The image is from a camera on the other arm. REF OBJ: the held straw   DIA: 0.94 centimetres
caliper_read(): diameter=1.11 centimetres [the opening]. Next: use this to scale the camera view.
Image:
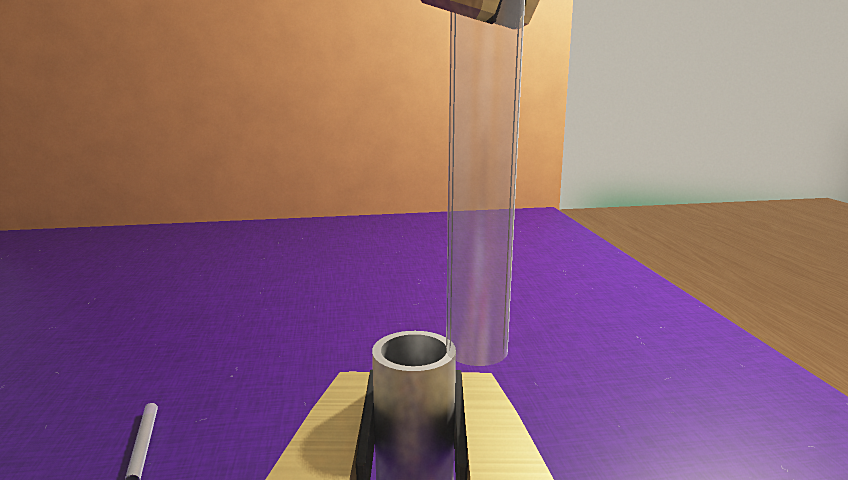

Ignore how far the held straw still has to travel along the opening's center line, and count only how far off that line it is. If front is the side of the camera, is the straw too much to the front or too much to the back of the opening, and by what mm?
Too much to the front, 7.7 mm.
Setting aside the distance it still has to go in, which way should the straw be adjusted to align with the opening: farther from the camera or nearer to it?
Farther
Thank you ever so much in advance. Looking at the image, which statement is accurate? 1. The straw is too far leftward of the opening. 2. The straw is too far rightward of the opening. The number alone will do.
2
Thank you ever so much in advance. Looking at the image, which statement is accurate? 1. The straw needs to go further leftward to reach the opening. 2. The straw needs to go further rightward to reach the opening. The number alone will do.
1
